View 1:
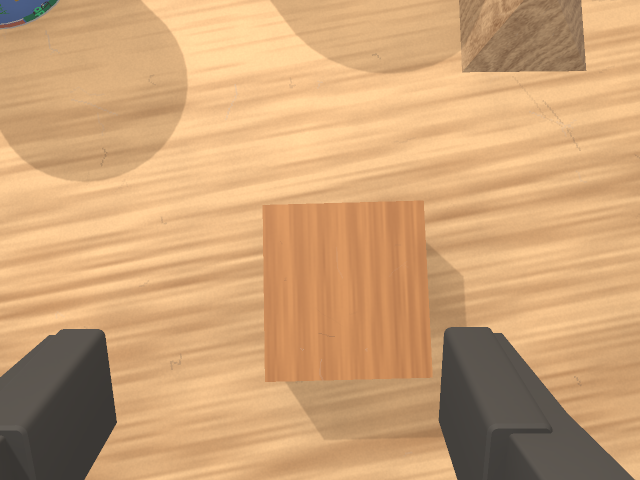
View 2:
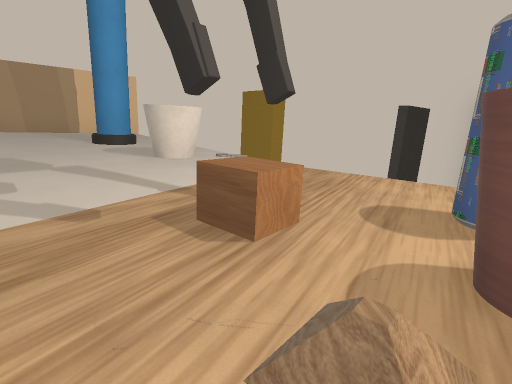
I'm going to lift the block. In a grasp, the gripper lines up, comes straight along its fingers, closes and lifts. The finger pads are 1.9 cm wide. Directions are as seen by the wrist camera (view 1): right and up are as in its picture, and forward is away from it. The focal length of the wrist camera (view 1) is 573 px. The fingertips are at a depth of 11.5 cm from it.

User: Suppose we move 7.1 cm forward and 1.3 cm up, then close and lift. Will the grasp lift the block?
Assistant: No

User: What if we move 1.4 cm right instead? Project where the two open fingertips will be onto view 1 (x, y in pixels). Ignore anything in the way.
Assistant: (182, 376) and (511, 374)

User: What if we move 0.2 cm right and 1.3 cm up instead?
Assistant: (123, 313) and (452, 311)

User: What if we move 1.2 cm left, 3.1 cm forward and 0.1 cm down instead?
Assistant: (109, 353) and (367, 352)

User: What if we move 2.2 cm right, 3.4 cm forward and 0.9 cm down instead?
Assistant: (242, 379) and (497, 378)

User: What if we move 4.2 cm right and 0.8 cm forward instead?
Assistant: (322, 369) and (630, 367)

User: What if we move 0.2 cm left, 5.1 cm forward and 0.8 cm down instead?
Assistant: (168, 364) and (395, 363)
